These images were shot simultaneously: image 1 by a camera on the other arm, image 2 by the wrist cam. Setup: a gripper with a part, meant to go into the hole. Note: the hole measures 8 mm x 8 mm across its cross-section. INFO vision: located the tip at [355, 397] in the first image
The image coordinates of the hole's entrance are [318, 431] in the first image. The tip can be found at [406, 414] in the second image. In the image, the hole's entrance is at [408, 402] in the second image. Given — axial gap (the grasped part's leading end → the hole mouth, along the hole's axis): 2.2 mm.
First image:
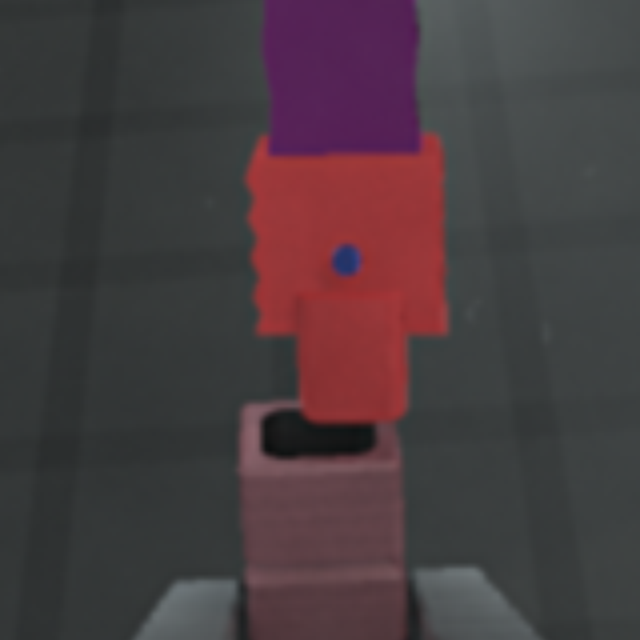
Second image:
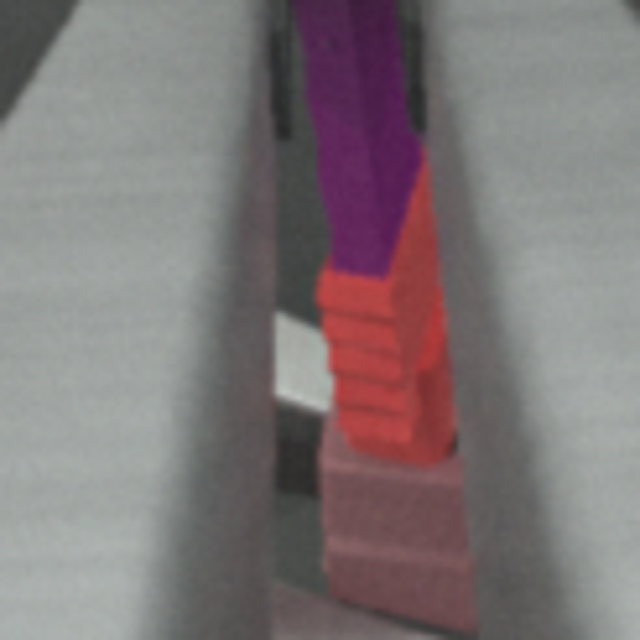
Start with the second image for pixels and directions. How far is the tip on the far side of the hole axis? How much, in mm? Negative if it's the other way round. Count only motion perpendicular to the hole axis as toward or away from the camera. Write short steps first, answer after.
The second image: tip at [406, 414], hole at [408, 402]
The first image: tip at [355, 397], hole at [318, 431]
Let g be the gap along the axis, d the offset away from the second image's camera, and s the offset to the right in the second image
s ≈ -0.2 mm
In the second image it looks -0.7 mm out along the axis: 0.61 g + 0.79 d = -0.7
In the first image it looks 2.1 mm out along the axis: 0.9 g - 0.08 d + 0.43 s = 2.1
Solving: g = 2.2 mm, d = -2.6 mm
Final answer: -2.6

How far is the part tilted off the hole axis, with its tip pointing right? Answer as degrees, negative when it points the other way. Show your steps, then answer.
Tip at [406, 414]
30 mm back along its center line: [359, 68]
If it were straight, that would be at [393, 70]
The difference has a component of 33.2 px left
At about 16.62 px/mm, that's 33.2 / 16.62 = 2.0 mm
Its tail end leans asin(2.0 / 30) = 4° that way, so its tip points right
Final answer: 4

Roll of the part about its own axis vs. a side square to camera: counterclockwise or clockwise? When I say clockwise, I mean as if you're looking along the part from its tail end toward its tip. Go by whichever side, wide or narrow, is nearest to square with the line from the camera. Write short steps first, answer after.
Across its tip, its midline runs from [355, 405] to [457, 424]
Square to the camera, that would run from [354, 423] to [458, 406]
So it's rolled about 21° clockwise
Final answer: Clockwise

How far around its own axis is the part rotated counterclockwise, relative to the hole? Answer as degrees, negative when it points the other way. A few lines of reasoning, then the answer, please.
Across its tip, its midline runs from [355, 405] to [457, 424]
Matched to the hole, that would run from [354, 411] to [458, 418]
So it's rolled about 7° clockwise
Final answer: -7
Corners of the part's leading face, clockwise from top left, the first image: [309, 373], [407, 374], [404, 423], [299, 422]
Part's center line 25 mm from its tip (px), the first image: [341, 42]
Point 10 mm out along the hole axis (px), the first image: [311, 295]
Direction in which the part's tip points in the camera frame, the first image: [0.05, 0.93, 0.37]
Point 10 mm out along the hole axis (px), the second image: [404, 297]
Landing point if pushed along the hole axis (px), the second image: [407, 438]
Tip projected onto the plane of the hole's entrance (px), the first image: [356, 427]

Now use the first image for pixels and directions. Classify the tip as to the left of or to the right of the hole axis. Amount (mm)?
Right, 2.7 mm

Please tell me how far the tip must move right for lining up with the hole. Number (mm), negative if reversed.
-2.7
